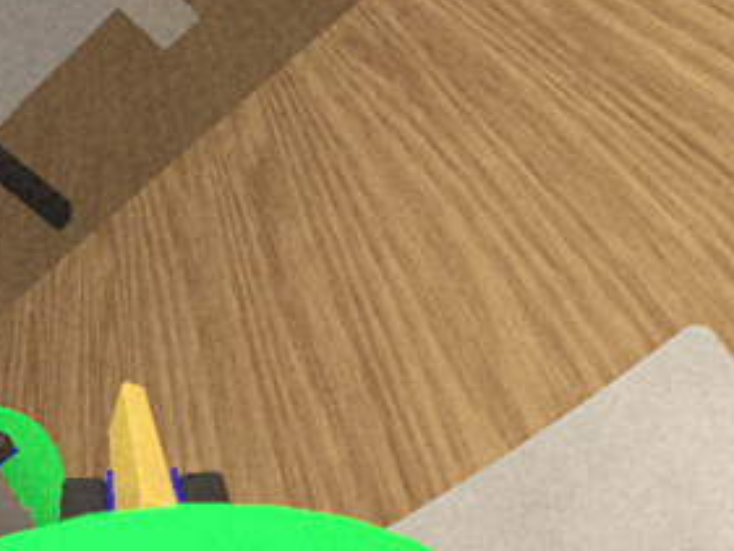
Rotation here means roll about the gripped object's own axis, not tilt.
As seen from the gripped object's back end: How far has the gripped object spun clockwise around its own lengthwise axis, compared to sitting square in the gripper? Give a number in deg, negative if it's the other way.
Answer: 18
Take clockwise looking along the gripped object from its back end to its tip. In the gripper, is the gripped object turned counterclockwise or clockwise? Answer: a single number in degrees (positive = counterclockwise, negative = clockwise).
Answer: -18
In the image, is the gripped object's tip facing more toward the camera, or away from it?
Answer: away
